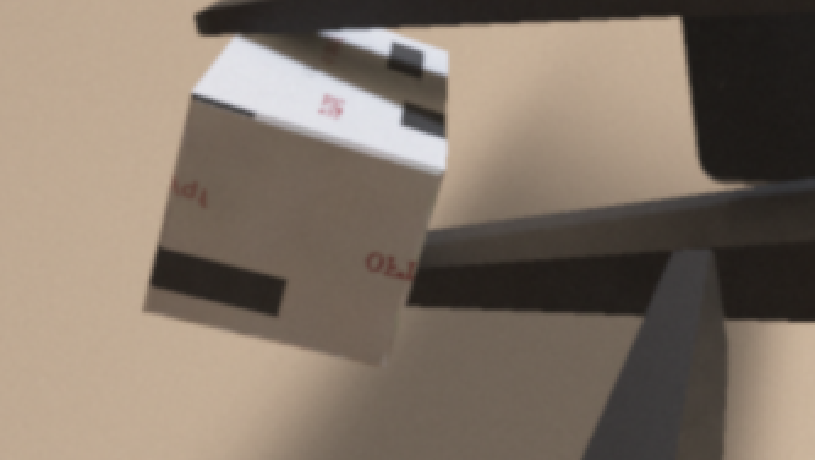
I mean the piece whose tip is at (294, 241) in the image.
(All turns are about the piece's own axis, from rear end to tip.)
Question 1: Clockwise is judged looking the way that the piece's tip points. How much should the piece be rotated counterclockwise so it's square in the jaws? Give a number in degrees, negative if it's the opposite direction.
-24
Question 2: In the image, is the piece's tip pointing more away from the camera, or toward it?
toward
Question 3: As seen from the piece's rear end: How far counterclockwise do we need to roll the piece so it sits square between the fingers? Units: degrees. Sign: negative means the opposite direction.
-24
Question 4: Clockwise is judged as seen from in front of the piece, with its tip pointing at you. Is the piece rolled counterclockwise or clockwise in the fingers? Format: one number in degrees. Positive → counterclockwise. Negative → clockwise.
-24
